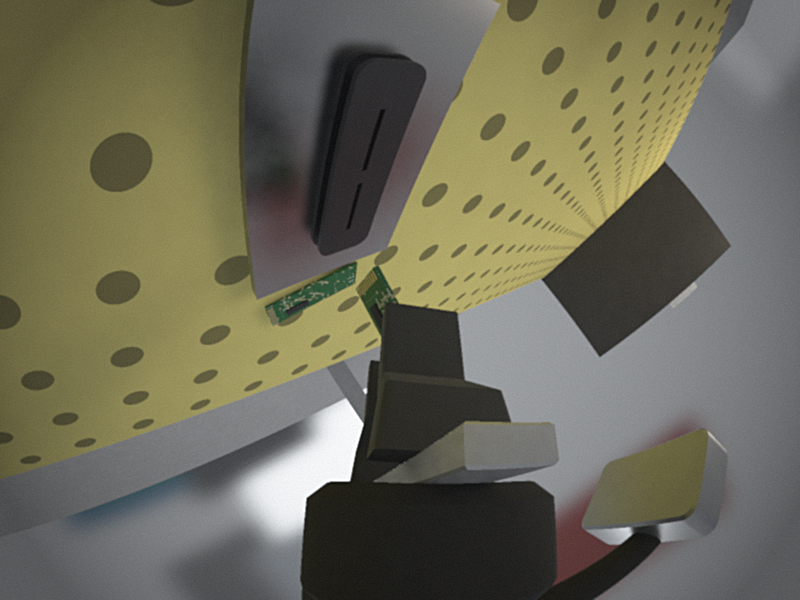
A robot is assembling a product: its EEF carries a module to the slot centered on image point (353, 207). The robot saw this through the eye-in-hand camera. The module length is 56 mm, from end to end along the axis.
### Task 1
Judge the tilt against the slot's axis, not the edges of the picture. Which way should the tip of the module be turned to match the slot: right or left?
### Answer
Left

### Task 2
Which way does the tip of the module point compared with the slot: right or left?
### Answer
Right

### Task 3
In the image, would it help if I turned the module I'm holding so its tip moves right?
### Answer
No

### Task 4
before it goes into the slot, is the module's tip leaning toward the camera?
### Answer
yes

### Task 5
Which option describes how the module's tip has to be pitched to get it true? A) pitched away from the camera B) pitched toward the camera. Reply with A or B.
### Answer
A

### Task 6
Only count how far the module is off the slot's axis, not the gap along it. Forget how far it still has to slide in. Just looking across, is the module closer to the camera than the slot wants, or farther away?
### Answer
farther away

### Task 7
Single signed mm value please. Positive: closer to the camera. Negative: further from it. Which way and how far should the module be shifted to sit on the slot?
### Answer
9.7

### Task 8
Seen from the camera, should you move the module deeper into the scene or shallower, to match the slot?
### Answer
Shallower

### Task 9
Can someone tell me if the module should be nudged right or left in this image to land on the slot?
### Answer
It should be nudged right.
